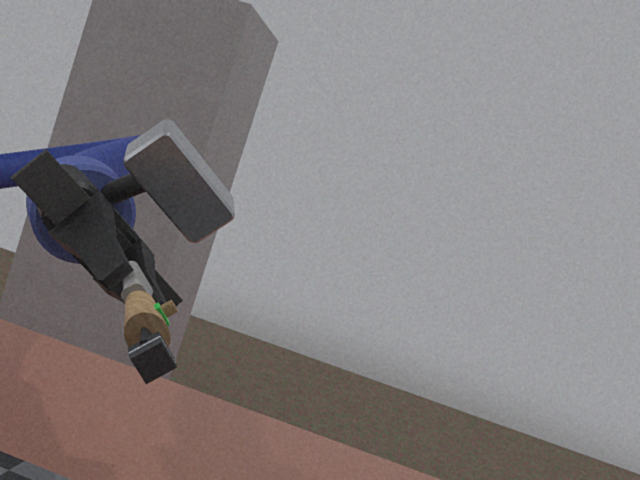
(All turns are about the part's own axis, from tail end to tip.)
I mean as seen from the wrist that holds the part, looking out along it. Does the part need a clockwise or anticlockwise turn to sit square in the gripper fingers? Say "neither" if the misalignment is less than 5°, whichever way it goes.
Clockwise

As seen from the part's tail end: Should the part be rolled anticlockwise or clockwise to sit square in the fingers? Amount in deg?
11° clockwise

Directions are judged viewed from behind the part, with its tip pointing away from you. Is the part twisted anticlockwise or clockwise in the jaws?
Anticlockwise

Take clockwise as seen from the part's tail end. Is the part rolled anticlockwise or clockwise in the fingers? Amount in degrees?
11° anticlockwise
